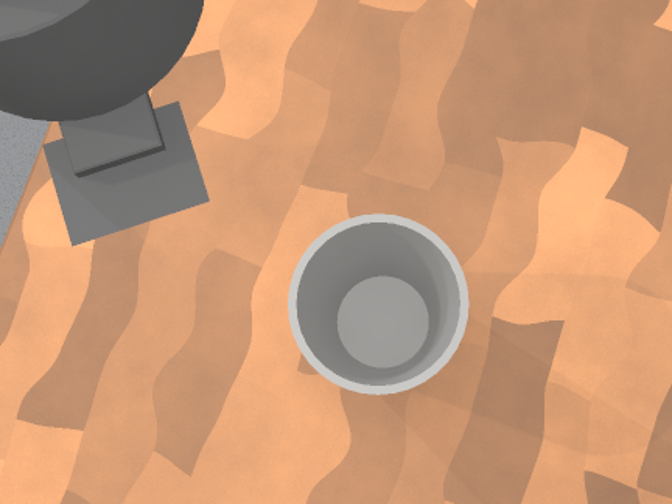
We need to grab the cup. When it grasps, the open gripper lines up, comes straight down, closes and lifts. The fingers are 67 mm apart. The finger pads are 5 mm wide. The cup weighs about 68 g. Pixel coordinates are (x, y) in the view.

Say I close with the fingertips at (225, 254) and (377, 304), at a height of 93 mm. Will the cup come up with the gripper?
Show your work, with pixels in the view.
Way in: clear.
The fingers overlap it by 10 mm from their tips.
Width at the pads: 4 mm
Once gripped, the pads press on it about 5° from head-on.
Weight: about 68 g
Center of mass: (381, 313), 35 mm horizontally from the middle of where it's gripped
The pads can hold that.
Answer: Yes
